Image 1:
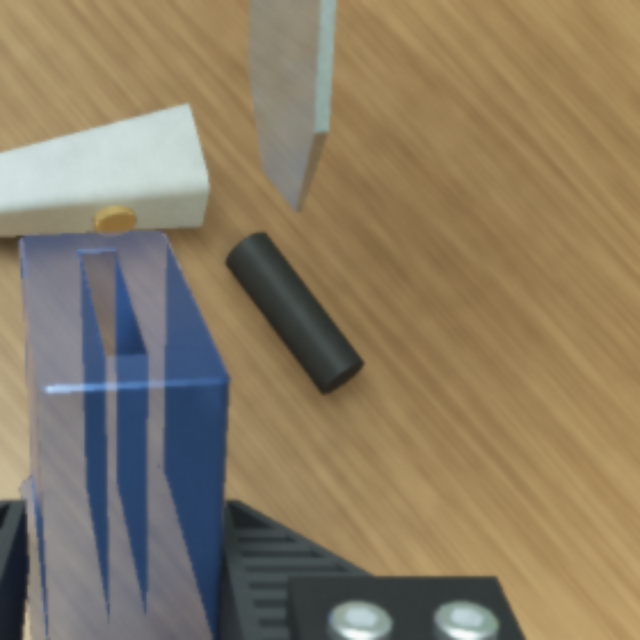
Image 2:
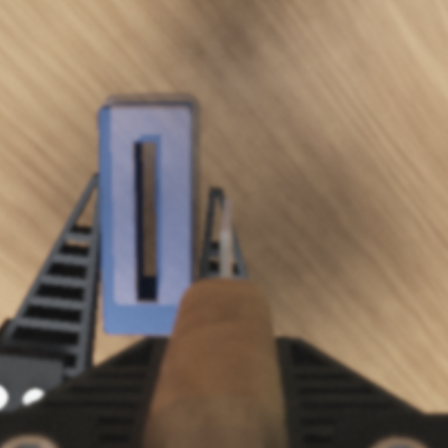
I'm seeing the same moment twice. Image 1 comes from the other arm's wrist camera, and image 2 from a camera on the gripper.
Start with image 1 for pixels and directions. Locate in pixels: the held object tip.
[280, 189]
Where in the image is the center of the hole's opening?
[110, 296]
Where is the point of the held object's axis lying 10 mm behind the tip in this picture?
[285, 71]
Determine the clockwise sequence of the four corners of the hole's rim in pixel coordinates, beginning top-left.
[80, 250], [114, 248], [148, 352], [105, 354]
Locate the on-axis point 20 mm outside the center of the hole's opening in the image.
[108, 80]
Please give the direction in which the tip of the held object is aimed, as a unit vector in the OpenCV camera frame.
[0.03, 0.85, 0.53]
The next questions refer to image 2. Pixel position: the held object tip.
[228, 270]
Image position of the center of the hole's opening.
[145, 223]
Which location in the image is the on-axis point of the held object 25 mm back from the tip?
[226, 297]
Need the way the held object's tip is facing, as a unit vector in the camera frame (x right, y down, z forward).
[0.01, -0.24, 0.97]
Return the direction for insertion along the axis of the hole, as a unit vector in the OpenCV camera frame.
[-0.02, -0.24, 0.97]
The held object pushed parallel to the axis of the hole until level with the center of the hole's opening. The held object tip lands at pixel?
[227, 259]
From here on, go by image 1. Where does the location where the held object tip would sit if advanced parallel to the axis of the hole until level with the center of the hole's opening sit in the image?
[272, 314]
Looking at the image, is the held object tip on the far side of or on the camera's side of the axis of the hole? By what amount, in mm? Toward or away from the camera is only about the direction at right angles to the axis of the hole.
4.2 mm to the camera's side
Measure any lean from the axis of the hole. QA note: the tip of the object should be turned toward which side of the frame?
Left
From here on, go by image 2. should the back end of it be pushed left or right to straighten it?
right
